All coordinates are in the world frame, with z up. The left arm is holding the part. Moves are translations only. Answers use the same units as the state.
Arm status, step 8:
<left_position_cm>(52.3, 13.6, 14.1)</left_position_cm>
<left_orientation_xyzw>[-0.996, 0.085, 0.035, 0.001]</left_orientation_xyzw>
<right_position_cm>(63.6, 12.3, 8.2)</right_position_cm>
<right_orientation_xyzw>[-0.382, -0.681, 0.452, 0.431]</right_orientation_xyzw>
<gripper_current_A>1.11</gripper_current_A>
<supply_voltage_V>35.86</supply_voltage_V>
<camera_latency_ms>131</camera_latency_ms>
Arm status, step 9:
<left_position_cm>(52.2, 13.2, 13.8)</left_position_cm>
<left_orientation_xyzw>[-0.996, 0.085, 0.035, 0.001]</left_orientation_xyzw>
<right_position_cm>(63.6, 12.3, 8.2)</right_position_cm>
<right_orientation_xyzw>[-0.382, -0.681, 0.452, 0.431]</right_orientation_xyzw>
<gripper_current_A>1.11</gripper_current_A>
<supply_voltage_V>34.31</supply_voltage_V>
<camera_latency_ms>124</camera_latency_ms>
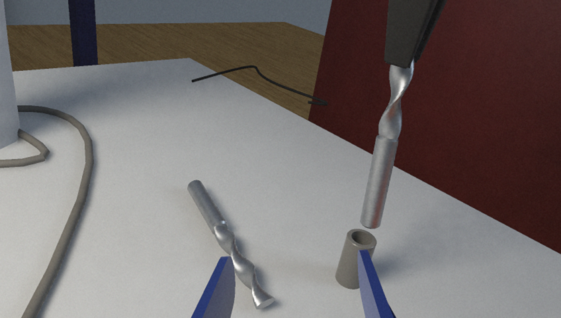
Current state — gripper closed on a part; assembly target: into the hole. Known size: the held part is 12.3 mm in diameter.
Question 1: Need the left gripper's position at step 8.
(52.3, 13.6, 14.1)

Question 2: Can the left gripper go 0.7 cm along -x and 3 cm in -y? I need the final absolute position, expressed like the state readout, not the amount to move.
(51.5, 10.2, 13.8)

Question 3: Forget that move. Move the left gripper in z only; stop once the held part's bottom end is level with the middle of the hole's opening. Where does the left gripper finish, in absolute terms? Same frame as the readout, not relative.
(52.2, 13.2, 12.8)
